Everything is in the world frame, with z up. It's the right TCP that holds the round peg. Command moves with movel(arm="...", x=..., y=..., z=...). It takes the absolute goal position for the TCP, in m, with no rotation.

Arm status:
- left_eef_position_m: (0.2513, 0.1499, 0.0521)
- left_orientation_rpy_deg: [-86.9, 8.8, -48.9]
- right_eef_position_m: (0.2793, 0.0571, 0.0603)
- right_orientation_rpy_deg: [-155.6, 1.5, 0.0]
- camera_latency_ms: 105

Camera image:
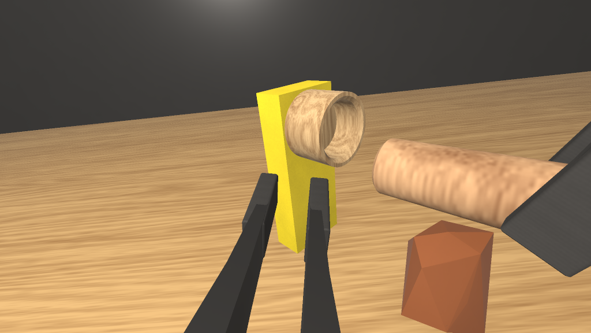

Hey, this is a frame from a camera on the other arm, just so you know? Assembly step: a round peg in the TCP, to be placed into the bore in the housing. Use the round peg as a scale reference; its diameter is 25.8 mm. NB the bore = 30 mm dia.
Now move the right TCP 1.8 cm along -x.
movel(arm="right", x=0.2613, y=0.0571, z=0.0603)
